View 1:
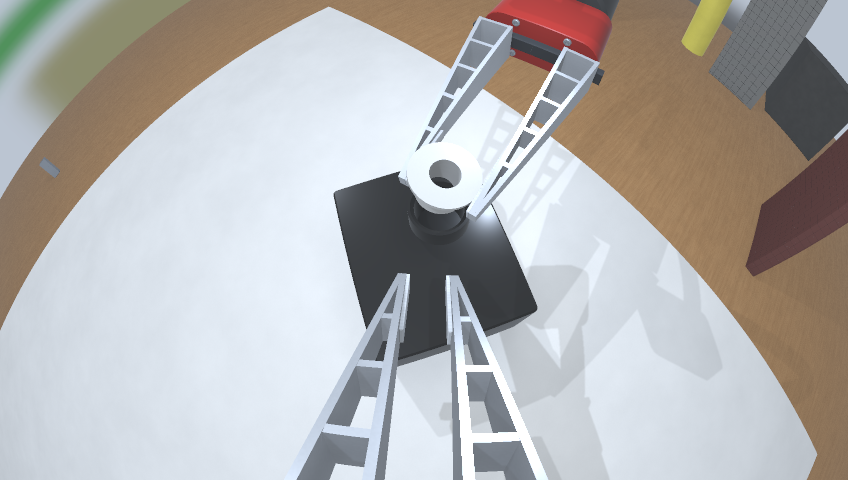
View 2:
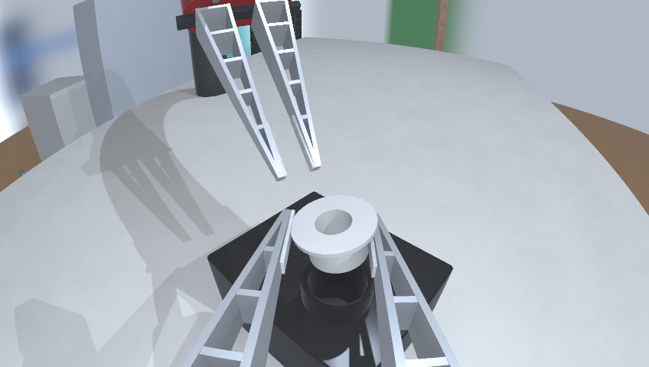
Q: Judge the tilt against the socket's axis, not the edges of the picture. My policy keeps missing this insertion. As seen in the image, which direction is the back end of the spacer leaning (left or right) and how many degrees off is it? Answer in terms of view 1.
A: Right, 9 degrees
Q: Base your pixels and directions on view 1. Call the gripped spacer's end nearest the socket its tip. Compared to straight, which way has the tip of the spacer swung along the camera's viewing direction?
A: Away from the camera
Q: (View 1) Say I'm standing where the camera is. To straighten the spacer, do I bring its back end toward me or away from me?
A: Away
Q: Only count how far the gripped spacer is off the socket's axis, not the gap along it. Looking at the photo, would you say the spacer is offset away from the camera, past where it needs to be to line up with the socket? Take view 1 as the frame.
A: No
